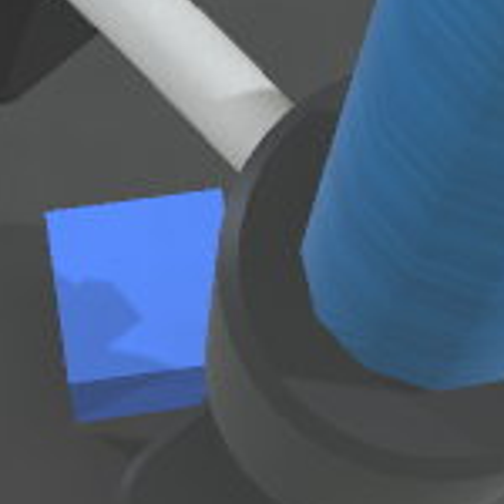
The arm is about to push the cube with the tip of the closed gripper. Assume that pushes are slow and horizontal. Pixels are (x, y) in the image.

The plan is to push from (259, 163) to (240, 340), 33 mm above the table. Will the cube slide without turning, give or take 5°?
No

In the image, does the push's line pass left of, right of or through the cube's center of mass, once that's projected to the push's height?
Right of it

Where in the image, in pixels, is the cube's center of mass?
(145, 310)

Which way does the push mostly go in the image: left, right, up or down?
down
